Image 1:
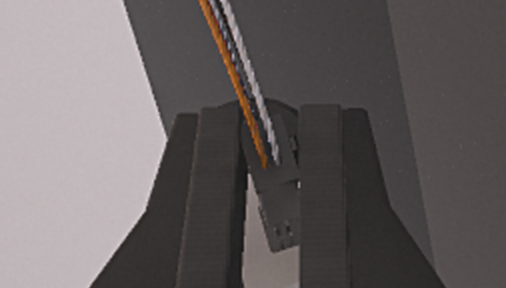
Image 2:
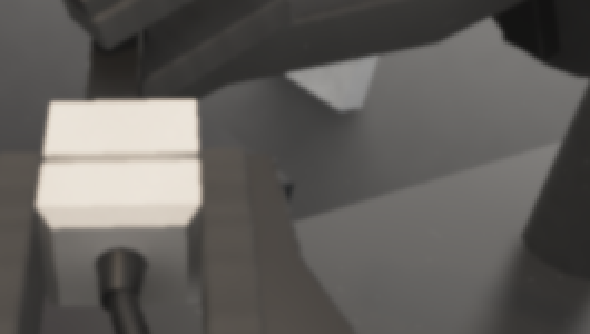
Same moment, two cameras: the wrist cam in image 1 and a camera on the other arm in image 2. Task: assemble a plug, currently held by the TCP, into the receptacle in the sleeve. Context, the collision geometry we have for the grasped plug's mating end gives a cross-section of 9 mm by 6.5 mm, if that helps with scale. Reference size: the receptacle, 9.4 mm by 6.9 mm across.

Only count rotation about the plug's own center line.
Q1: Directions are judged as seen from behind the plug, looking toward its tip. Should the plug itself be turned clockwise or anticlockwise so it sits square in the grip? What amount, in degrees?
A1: clockwise, 16°
